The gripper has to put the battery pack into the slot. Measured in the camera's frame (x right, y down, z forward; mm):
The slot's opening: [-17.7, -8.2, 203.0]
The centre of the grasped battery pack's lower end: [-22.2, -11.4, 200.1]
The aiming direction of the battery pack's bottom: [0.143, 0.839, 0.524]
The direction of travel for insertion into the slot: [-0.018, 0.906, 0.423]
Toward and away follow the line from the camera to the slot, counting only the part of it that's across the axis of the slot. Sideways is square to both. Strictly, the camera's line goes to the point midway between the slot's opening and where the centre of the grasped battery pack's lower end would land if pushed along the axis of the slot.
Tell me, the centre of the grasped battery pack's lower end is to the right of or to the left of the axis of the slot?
left
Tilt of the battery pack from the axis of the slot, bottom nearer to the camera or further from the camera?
further
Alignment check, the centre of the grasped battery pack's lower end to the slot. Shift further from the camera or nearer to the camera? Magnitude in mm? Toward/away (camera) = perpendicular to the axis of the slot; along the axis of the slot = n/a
further, 0.9 mm
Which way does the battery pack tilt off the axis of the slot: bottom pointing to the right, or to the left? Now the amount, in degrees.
right, 10 degrees
